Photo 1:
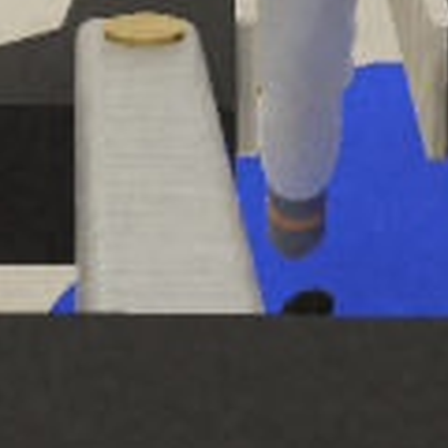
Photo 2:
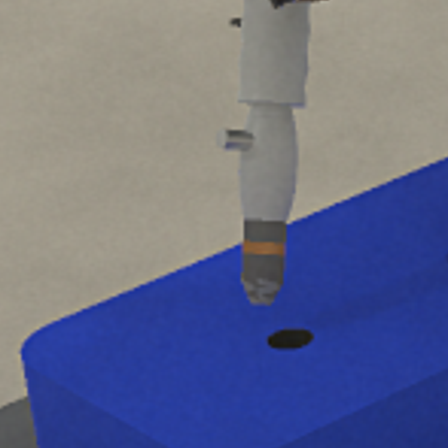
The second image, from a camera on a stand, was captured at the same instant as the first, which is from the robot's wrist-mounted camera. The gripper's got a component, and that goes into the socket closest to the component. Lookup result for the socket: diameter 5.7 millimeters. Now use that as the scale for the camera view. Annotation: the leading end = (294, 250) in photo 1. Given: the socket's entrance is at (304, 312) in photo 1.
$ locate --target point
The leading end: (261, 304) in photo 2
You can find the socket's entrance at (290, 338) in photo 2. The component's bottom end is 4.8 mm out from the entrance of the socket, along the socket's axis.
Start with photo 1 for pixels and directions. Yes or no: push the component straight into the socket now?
No. Swing the component's upper end 20° left and 20° to the far side, pivoting on its leading end. Shift the component 2 mm left and 2 mm to the near side. Then slide it straight in.
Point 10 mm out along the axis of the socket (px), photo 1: (259, 236)
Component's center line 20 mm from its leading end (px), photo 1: (300, 106)
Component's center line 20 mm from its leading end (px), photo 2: (269, 145)
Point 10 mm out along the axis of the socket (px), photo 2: (281, 268)
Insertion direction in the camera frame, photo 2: [0.06, 0.85, 0.52]
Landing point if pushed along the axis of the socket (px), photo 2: (265, 338)
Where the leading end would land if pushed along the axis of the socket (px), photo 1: (315, 286)

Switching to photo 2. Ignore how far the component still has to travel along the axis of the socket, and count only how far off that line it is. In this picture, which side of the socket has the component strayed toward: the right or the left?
It has strayed toward the left.

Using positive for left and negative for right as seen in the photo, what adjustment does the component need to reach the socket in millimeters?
-3 mm

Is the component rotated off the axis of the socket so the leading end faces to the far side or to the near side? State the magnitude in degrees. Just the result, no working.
26° to the near side
